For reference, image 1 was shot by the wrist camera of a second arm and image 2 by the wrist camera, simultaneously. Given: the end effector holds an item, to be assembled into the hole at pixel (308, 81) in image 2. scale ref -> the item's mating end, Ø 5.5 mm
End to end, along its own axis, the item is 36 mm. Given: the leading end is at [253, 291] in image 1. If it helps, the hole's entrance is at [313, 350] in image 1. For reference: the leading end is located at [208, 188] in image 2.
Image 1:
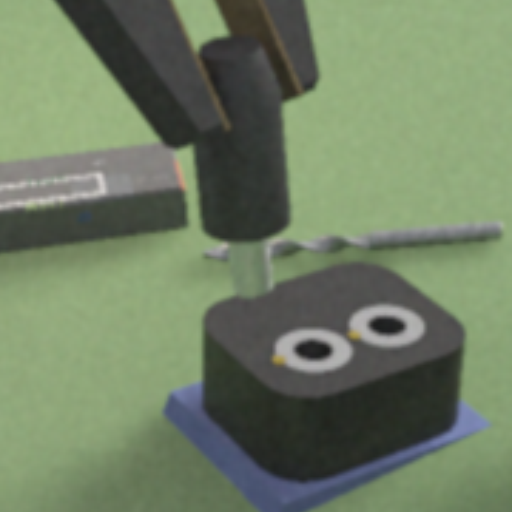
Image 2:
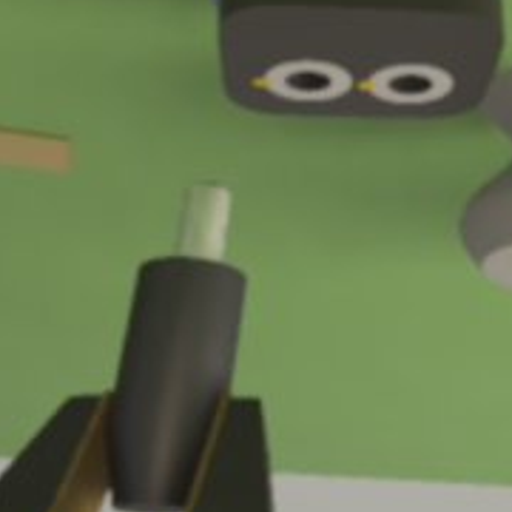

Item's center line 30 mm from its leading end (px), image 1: [233, 91]
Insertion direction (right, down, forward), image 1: [-0.06, 0.88, 0.47]
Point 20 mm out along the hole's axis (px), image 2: [304, 231]
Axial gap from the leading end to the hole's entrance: 14 mm
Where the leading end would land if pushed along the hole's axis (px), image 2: [216, 83]
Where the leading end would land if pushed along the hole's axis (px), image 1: [250, 377]
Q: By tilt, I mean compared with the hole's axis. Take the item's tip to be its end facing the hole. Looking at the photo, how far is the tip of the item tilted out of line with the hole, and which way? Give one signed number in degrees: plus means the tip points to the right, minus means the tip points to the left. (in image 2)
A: 5°
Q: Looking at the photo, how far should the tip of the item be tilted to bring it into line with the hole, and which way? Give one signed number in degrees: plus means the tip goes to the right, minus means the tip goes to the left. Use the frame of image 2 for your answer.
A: -5°
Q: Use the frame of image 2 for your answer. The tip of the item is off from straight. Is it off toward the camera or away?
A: away
